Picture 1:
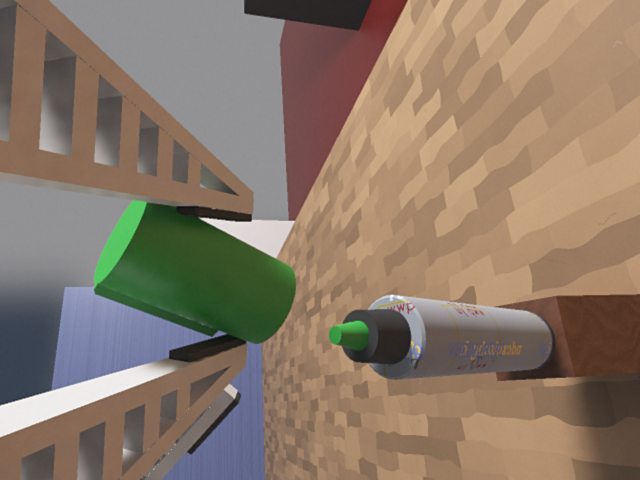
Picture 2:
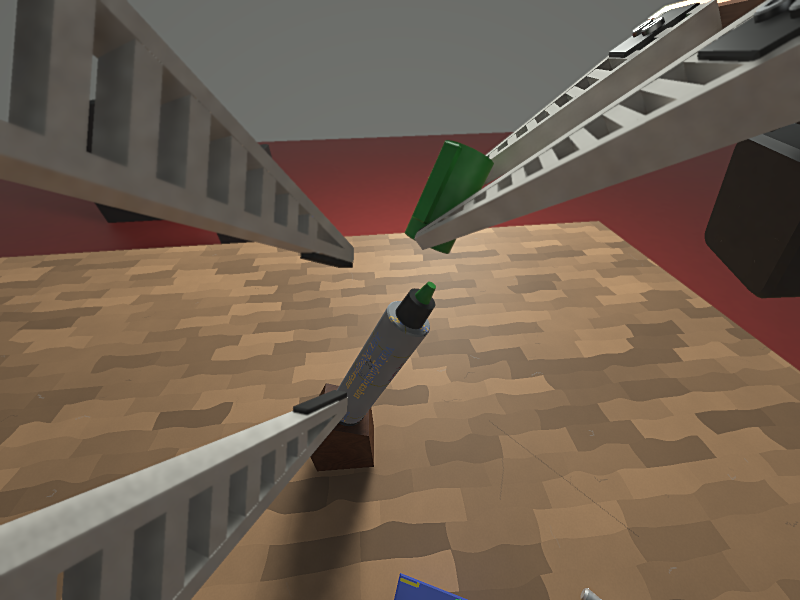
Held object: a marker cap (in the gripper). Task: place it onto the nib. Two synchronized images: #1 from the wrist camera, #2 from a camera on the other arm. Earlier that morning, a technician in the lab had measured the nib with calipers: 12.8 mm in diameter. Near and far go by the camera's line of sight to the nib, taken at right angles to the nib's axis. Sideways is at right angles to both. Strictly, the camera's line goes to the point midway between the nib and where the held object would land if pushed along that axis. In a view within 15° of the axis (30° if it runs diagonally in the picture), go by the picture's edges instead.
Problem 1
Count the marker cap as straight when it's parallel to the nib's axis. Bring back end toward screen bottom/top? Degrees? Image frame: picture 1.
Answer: Toward screen bottom, 17°
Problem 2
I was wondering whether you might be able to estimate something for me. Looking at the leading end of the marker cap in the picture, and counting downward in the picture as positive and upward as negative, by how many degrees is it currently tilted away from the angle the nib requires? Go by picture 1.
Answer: +17°
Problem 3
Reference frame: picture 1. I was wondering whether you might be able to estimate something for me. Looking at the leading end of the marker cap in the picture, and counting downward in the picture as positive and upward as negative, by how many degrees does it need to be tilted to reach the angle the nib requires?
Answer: -17°
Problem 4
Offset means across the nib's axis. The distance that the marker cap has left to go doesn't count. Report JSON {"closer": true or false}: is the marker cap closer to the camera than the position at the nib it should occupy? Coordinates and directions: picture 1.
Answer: {"closer": false}
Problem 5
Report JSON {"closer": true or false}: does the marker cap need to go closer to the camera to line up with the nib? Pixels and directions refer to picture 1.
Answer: {"closer": true}
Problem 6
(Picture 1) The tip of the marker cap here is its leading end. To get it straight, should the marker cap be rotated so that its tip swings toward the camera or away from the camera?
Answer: Away from the camera
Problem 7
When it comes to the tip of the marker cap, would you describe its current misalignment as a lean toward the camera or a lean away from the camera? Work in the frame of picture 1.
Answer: Toward
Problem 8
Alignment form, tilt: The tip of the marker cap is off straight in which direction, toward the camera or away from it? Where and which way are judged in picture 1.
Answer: The tip is off straight by 3° toward the camera.
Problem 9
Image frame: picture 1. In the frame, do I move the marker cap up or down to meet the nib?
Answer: down
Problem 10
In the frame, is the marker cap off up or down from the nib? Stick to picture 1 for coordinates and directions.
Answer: up
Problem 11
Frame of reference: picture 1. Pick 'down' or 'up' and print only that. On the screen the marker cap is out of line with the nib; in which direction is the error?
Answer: up
